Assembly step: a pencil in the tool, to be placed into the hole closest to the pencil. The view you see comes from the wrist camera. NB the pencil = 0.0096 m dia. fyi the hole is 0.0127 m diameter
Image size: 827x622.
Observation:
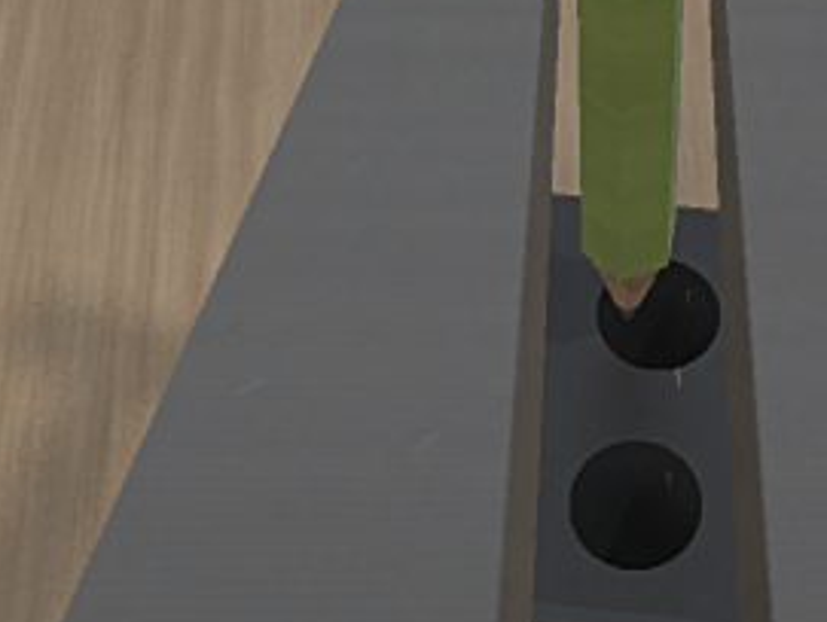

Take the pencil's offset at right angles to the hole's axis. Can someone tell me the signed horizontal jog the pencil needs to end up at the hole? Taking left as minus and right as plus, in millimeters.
+3.1 mm
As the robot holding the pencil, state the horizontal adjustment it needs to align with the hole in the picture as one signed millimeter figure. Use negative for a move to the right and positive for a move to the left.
-3.1 mm
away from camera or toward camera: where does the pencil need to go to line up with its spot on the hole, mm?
away from camera, 0.8 mm
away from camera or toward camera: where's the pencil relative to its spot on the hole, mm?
toward camera, 0.8 mm
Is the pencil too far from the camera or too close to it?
Too close to the camera, by 0.8 mm.
